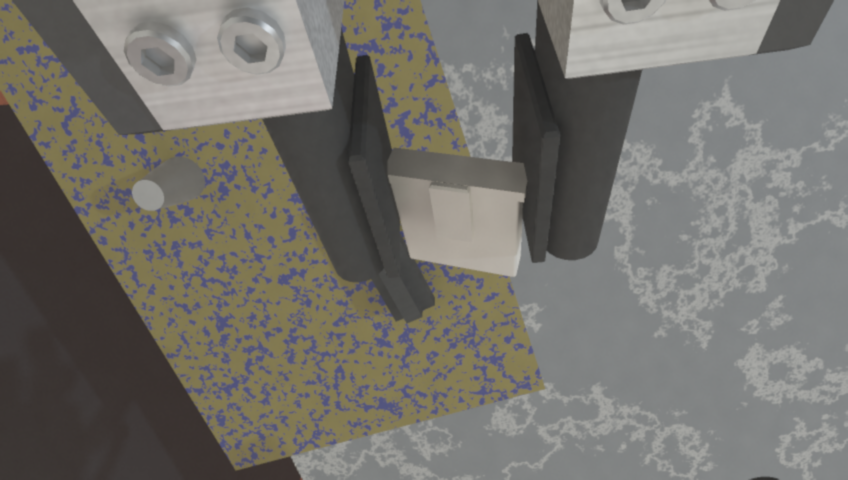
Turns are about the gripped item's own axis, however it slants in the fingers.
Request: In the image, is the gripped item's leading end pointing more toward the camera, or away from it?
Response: away
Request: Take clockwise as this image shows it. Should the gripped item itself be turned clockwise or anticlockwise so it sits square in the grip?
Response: anticlockwise
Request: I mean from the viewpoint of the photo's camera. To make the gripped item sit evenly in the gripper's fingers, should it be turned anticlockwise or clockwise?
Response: anticlockwise
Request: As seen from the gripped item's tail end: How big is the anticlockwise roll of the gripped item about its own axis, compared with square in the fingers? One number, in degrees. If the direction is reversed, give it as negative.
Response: -19
